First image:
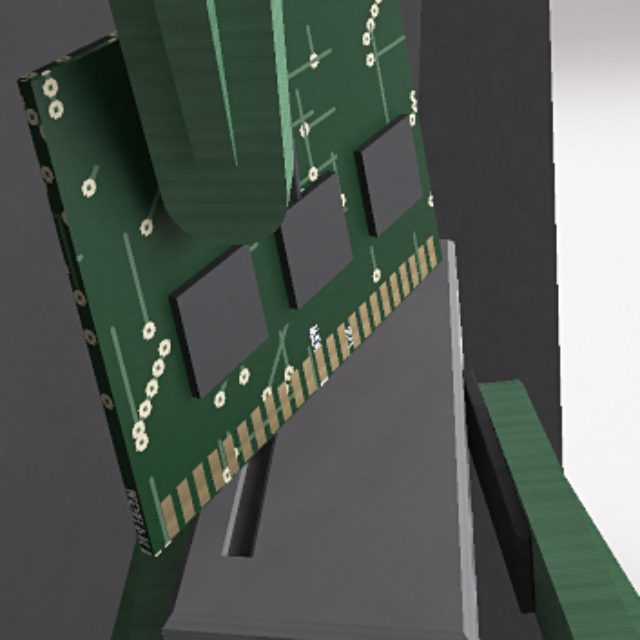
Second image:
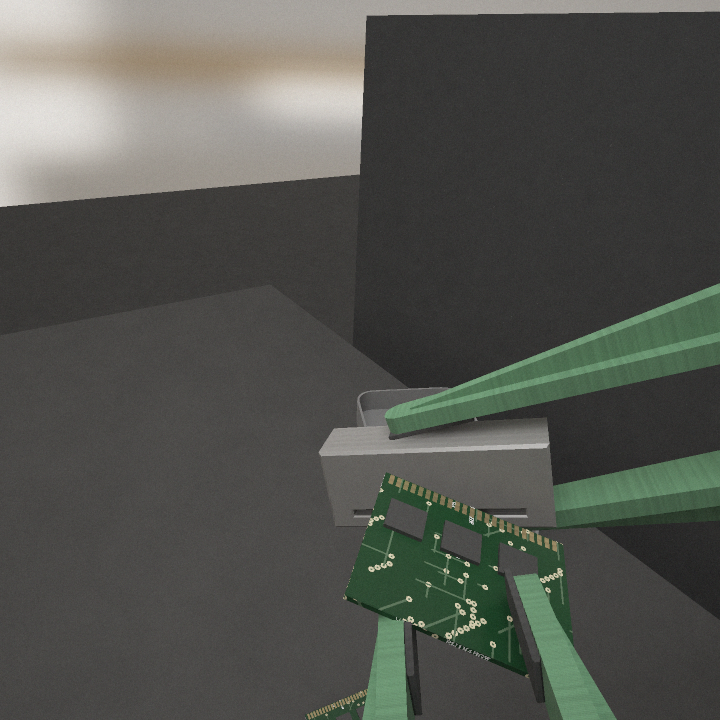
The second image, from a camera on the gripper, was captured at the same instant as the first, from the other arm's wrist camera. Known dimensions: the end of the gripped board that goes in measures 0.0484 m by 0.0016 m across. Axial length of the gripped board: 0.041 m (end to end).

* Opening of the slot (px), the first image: (275,380)
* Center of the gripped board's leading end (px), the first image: (317,383)
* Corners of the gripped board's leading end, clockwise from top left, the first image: (428,260), (441,263), (159,555), (145,548)
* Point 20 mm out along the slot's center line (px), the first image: (253,217)
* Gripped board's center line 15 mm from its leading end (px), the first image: (288,245)
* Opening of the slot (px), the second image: (435,513)
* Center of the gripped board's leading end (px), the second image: (472,509)
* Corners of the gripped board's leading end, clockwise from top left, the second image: (387,472), (561,543), (558,547), (386,476)
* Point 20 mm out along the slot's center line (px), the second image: (425,560)
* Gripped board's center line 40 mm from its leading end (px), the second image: (459,640)
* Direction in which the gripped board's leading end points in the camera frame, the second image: [0.24, -0.42, 0.88]
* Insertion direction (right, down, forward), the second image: [0.25, -0.34, 0.90]
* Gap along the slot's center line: 8 mm
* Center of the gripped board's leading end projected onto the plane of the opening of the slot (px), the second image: (474,492)
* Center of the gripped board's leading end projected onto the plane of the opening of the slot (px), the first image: (325,454)
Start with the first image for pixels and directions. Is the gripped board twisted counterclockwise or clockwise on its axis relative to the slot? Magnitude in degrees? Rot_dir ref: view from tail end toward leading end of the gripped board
Clockwise, 29°
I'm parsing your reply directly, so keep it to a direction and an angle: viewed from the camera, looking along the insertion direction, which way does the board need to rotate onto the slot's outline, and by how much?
counterclockwise 29°
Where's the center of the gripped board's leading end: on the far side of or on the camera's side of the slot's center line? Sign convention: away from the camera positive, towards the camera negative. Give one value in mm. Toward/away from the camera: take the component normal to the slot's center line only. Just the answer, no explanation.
-13
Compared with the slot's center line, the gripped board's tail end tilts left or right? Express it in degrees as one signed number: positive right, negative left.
-4
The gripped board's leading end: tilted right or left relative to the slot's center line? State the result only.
Right
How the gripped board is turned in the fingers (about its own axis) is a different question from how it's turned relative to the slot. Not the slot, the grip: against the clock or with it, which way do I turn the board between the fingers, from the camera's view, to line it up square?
against
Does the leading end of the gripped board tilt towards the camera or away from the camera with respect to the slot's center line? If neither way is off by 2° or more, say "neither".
neither
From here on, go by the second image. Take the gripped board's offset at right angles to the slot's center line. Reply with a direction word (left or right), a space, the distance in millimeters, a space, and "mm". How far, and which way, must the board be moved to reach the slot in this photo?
left 9 mm
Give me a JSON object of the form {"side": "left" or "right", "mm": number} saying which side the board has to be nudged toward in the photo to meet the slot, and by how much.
{"side": "left", "mm": 9}
